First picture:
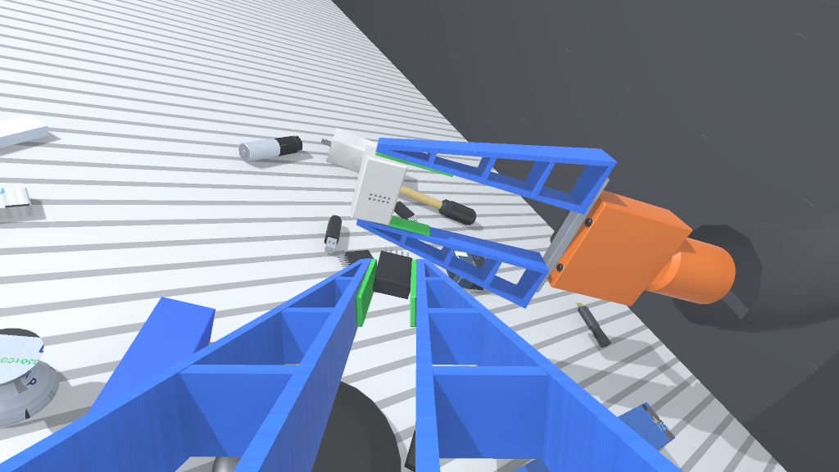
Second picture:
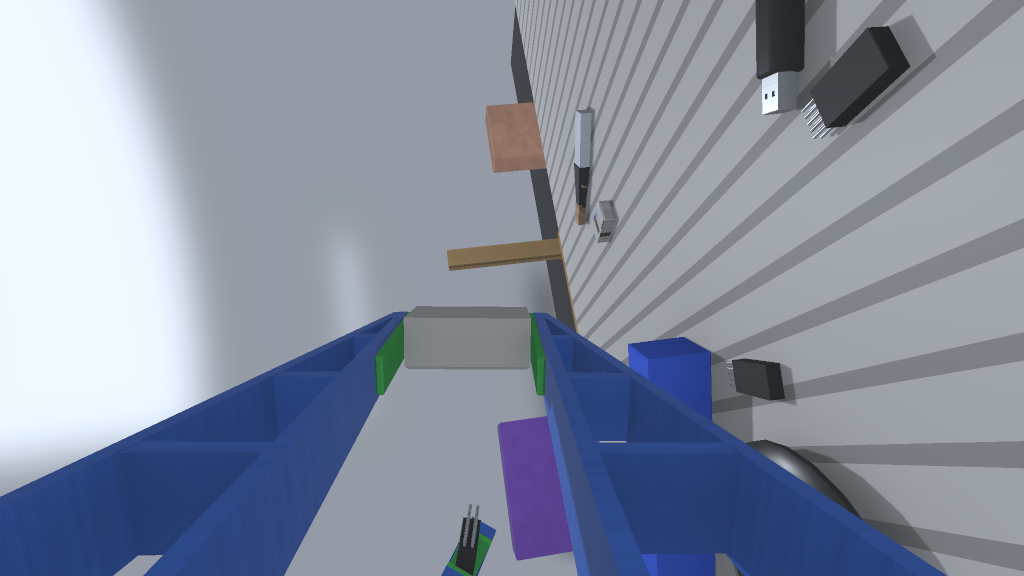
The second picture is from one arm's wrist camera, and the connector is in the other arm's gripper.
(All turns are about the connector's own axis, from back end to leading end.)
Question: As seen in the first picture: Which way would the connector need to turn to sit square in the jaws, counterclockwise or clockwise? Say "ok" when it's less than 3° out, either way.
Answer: Counterclockwise
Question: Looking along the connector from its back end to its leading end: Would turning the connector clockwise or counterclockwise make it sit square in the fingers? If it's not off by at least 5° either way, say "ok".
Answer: Counterclockwise
